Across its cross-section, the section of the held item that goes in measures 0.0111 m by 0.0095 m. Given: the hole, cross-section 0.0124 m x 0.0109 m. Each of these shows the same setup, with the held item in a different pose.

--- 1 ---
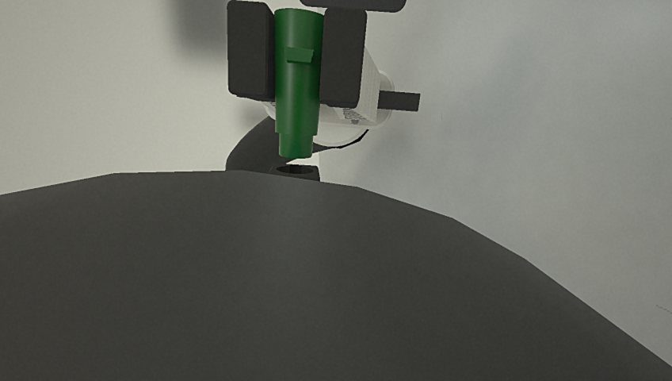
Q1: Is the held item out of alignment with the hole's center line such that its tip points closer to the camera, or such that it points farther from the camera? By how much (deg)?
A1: 0 degrees
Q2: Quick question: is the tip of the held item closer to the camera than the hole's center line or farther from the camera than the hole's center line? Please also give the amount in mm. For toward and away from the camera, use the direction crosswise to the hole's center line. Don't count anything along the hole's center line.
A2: 0 mm
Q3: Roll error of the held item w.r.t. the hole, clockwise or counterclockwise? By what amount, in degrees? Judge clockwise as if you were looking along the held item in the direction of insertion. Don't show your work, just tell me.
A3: 0 degrees
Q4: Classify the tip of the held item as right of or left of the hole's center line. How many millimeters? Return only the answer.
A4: 0 mm
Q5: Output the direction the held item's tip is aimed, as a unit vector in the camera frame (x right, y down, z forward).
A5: [-0.09, 0.95, 0.29]

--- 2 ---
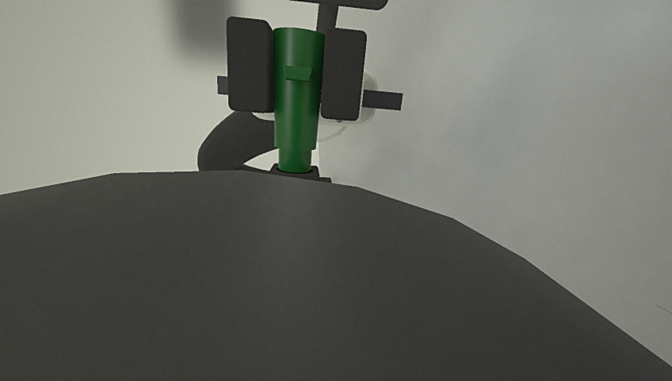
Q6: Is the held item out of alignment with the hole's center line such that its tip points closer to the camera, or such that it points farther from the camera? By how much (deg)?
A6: 0 degrees
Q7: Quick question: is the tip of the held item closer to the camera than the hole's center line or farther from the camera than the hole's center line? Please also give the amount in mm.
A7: 0 mm
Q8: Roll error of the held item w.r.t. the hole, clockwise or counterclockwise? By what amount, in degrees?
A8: 0 degrees
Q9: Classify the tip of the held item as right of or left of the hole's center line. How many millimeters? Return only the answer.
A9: 0 mm
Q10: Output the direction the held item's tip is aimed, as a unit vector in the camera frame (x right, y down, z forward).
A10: [-0.08, 0.95, 0.29]

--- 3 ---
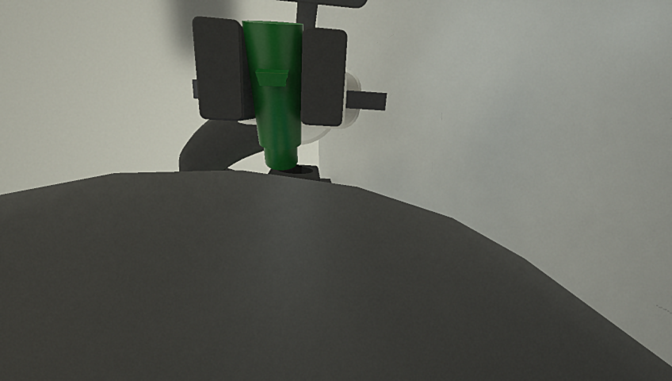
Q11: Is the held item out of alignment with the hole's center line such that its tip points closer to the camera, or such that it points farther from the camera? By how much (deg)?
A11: farther, 17 degrees
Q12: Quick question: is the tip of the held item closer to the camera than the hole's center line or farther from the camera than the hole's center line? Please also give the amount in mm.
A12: farther, 2 mm
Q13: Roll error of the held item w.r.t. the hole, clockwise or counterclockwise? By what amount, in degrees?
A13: 0 degrees
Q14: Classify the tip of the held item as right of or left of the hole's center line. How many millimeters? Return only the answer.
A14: left, 4 mm
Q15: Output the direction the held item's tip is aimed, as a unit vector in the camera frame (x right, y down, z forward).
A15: [-0.05, 0.83, 0.56]

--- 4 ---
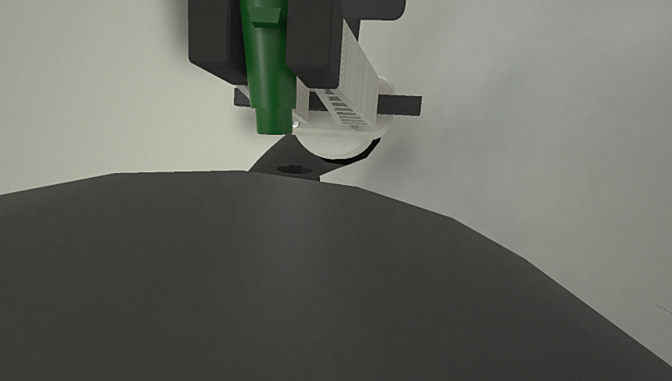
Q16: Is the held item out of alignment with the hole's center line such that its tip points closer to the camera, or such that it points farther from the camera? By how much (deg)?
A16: closer, 1 degree
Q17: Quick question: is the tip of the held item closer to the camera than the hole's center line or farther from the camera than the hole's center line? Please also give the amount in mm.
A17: closer, 3 mm
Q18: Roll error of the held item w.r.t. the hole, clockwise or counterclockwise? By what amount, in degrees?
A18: 0 degrees
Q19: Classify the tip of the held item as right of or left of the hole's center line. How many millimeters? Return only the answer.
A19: left, 6 mm
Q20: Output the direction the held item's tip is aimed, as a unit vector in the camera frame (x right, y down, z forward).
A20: [-0.01, 0.96, 0.29]

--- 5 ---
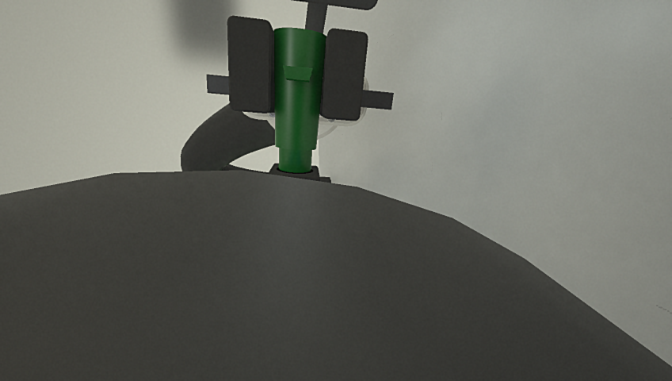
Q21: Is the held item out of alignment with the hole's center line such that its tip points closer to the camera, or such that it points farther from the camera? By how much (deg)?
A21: 0 degrees
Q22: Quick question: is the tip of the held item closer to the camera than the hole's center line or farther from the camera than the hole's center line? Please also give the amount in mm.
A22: 0 mm
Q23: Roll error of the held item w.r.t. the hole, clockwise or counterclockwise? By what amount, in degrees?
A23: 0 degrees
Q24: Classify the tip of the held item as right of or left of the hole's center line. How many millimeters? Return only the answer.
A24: 0 mm
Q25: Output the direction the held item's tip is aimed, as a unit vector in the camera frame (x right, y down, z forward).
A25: [-0.08, 0.95, 0.29]

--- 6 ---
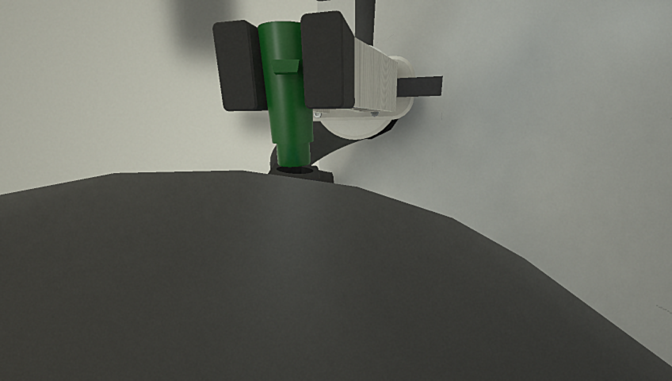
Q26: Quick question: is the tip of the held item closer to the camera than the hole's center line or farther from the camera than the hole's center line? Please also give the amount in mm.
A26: farther, 1 mm
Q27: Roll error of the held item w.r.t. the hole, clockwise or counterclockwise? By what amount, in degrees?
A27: 0 degrees
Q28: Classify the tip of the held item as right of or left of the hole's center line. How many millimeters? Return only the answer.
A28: 0 mm
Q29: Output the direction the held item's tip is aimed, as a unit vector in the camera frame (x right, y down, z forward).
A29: [0.02, 0.96, 0.29]

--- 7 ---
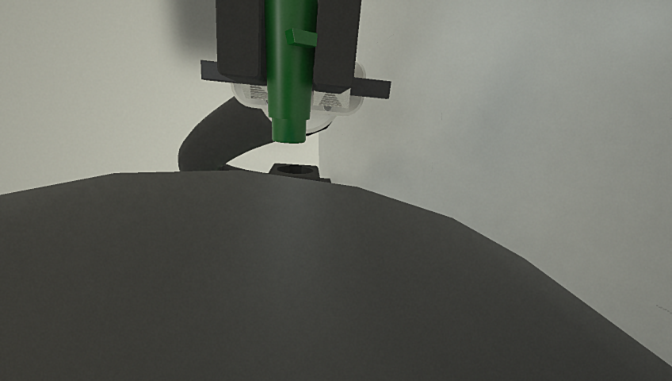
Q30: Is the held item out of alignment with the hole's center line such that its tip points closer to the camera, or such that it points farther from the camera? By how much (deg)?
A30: farther, 2 degrees
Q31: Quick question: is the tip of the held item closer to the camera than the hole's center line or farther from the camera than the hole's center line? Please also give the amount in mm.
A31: farther, 1 mm
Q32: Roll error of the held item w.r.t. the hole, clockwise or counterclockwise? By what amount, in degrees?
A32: counterclockwise, 26 degrees
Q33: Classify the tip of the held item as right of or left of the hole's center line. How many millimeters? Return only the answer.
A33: left, 2 mm
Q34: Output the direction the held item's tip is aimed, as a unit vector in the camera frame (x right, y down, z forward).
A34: [-0.07, 0.94, 0.32]

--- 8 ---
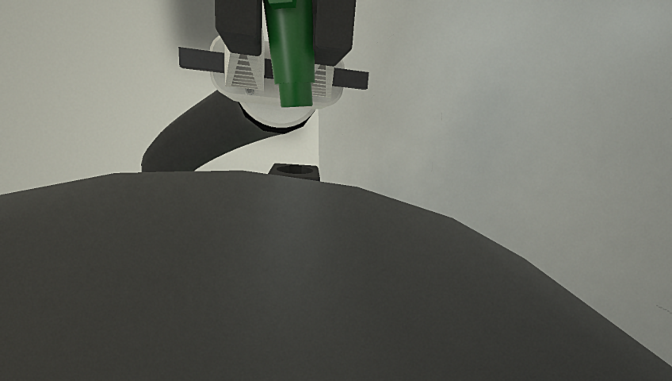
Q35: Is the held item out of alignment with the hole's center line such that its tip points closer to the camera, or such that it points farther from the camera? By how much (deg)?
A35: 0 degrees
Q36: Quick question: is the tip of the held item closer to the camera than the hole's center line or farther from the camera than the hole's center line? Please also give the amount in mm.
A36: farther, 6 mm
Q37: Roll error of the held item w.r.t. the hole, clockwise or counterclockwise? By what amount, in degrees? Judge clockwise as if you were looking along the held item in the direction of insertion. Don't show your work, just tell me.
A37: clockwise, 9 degrees
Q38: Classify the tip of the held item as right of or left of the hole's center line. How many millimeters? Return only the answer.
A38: 0 mm
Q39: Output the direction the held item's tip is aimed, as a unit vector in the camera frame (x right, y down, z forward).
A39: [0.05, 0.95, 0.31]
